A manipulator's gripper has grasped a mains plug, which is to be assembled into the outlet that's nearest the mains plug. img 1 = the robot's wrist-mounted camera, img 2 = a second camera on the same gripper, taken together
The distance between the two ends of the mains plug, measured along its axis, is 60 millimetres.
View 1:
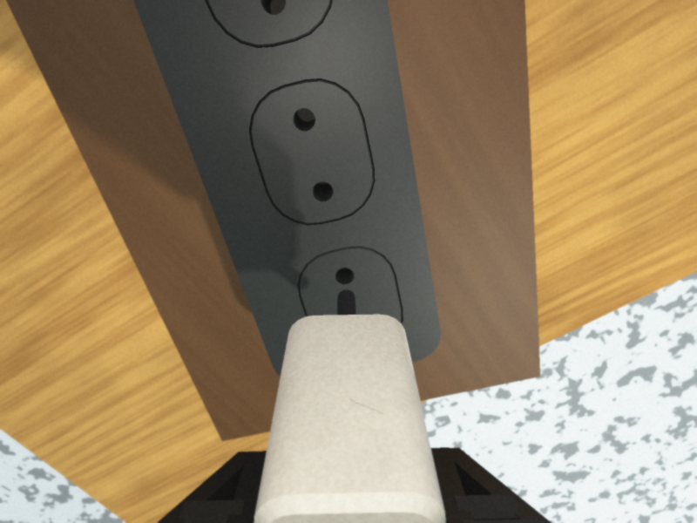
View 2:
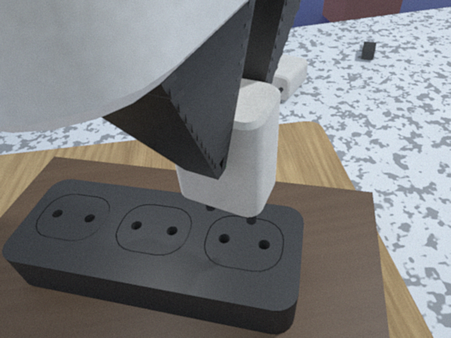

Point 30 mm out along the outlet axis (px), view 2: [242, 198]
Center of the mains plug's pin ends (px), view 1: [346, 328]
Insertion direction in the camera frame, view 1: [-0.04, -0.43, 0.90]
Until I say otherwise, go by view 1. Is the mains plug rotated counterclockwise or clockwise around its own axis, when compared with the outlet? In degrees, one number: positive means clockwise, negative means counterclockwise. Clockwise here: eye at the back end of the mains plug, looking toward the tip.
+12
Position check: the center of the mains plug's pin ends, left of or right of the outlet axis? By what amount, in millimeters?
Left, 2.0 mm
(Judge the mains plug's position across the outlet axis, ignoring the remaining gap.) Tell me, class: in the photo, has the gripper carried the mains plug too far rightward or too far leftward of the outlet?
It has carried it too far leftward.
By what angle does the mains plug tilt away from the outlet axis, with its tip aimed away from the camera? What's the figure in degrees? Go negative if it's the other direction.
-1
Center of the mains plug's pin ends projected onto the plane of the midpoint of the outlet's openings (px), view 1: [344, 290]
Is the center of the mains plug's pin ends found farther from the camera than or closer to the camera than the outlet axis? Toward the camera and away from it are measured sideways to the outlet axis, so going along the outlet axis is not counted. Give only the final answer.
Closer
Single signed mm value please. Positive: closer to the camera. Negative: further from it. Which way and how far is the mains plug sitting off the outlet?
4.8
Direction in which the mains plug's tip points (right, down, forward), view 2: [0.06, 0.71, 0.71]
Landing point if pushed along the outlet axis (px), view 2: [232, 242]
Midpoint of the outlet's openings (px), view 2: [243, 241]
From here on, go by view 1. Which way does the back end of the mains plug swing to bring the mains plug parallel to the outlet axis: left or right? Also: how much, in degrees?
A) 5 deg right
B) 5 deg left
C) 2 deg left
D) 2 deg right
D
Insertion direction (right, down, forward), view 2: [0.06, 0.73, 0.68]
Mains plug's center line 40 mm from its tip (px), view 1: [349, 459]
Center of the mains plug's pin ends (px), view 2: [230, 214]
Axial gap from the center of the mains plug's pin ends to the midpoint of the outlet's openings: 20.3 mm
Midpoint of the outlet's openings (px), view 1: [351, 303]
